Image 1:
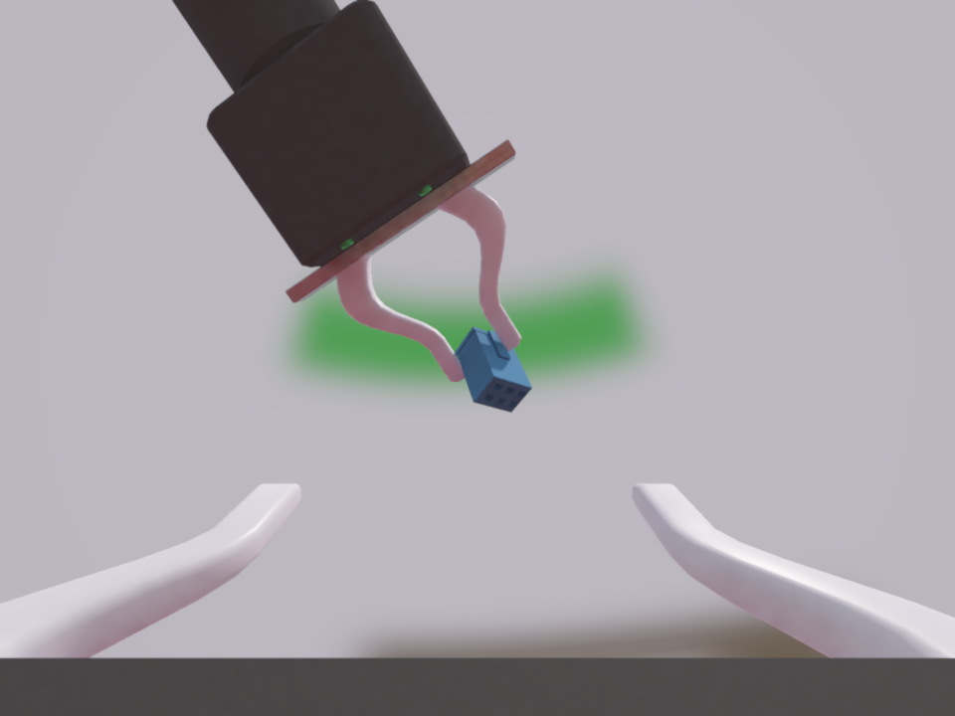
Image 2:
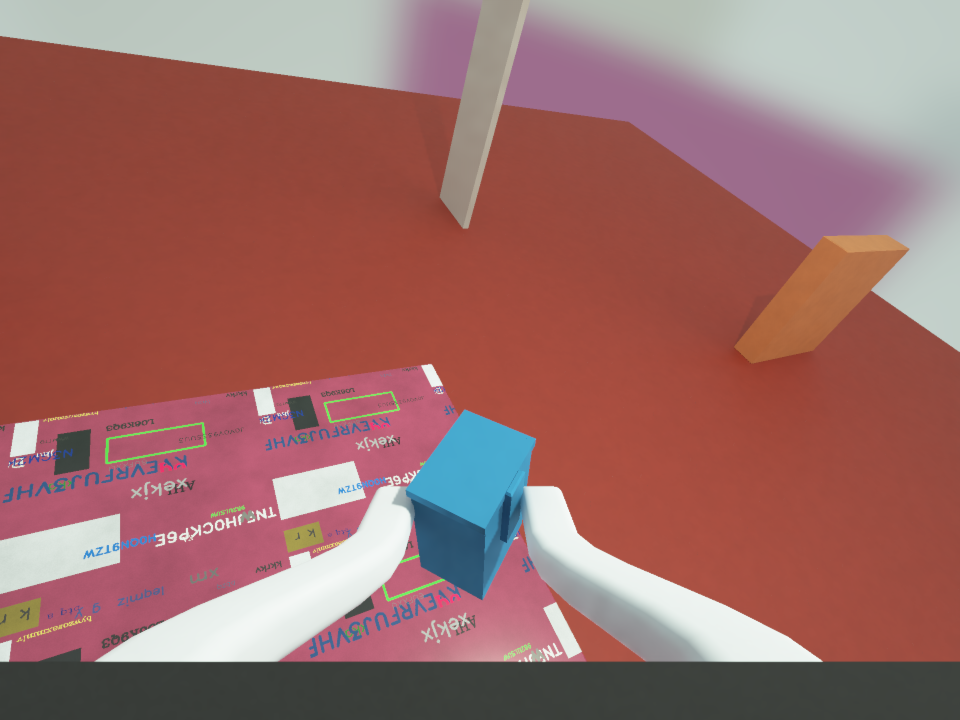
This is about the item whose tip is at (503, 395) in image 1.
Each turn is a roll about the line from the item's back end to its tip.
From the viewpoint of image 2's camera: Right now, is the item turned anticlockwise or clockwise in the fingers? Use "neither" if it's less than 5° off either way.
clockwise

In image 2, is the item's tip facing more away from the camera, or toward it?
away

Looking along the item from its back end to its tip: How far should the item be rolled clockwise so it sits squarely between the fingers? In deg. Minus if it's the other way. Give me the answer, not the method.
-27.8
